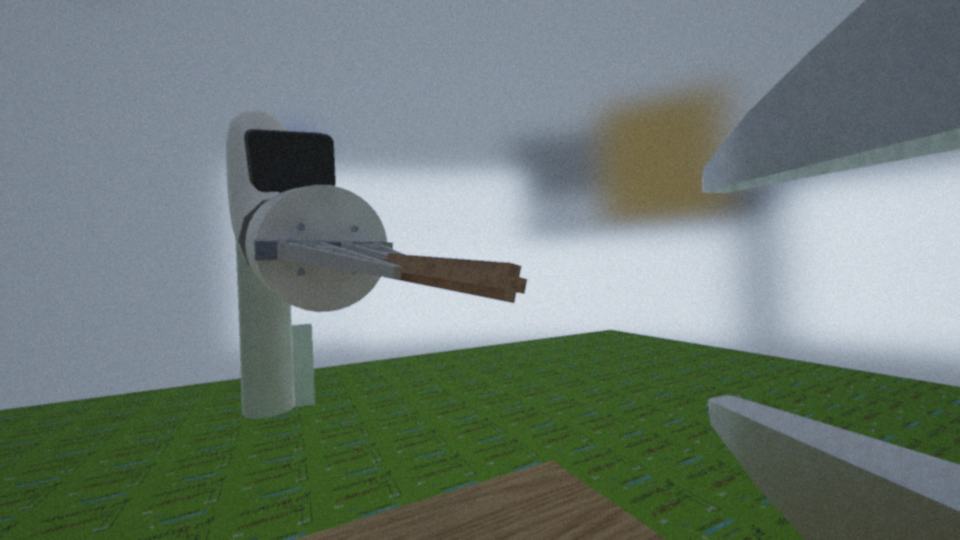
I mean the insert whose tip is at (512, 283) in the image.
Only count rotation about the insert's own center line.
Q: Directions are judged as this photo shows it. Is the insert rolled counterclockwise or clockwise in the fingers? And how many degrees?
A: 13° clockwise
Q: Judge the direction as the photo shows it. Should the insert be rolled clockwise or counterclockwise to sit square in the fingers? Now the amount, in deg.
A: 13° counterclockwise
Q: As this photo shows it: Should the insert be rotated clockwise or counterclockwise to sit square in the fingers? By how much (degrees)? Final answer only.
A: 13° counterclockwise
